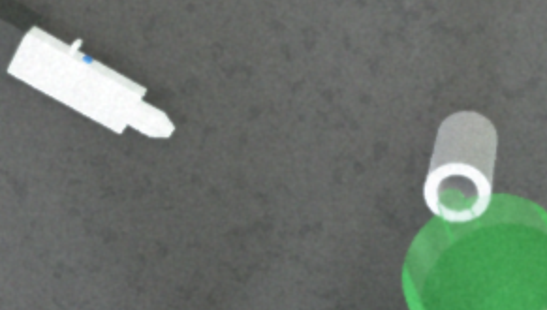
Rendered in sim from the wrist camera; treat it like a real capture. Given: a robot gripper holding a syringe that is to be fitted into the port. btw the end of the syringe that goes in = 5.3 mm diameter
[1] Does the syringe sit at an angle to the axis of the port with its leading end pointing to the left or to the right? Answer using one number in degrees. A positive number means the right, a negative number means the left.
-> -18

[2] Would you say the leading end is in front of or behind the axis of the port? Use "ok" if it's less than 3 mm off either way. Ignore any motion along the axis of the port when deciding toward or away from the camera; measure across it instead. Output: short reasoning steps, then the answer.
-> Leading end at [450, 201], port at [457, 193]
Gap along the axis ≈ 14.2 mm
Pushed straight in, it lands at [458, 158]
Its miss has a component of 34.3 px toward the viewer
Scale that way ≈ 5.47 px/mm
Offset = 34.3 / 5.47 = 6.3 mm
=> in front

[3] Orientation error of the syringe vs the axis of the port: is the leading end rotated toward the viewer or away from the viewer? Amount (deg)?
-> away, 5°
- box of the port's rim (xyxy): [435, 173, 479, 211]
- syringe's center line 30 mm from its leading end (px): [504, 304]
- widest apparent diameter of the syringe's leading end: 28 px
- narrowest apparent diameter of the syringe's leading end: 24 px
